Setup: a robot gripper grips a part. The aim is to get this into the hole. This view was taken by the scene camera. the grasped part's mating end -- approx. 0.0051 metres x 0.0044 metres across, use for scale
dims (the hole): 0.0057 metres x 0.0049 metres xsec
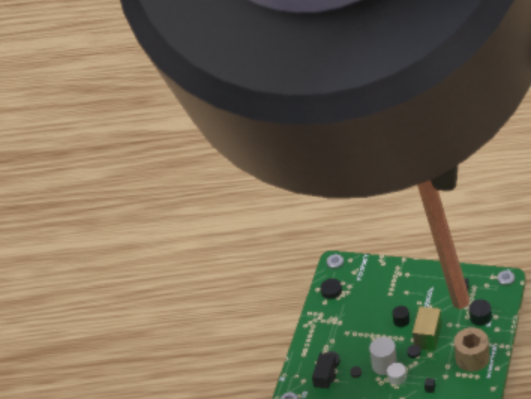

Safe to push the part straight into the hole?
No. Tilt the part's upper end 9 deg right and 7 deg towards the camera, pivoting on its bottom. Roll it 2 deg clockwise, as seen from its upper end. Shift the part 1.7 mm right and 1.7 mm away from the camera. Then guide it straight in.

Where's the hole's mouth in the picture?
(471, 341)

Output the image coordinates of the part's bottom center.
(461, 303)

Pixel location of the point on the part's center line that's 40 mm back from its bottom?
(428, 189)

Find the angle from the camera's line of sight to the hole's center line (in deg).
41 deg

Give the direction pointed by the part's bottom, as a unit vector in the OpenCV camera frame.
[0.23, 0.88, 0.42]

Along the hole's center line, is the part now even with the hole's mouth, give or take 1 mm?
No

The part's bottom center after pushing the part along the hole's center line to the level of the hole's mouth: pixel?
(465, 346)

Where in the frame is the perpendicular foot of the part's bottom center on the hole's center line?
(467, 298)
